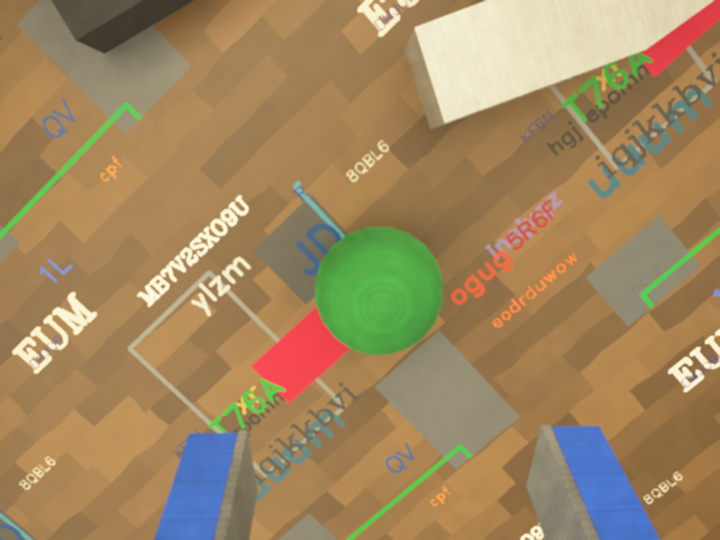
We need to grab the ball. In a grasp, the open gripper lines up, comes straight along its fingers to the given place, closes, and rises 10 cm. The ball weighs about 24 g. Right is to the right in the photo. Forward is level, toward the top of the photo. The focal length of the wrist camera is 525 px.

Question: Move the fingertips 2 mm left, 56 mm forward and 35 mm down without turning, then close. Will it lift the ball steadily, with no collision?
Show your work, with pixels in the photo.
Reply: Open fingertips: [259, 225] and [496, 222]
Their height above the table: 35 mm
Way in: clear.
The fingers overlap it by 10 mm from their tips.
They meet a corner or a slope.
That's too steep for friction to hold.
Answer: No
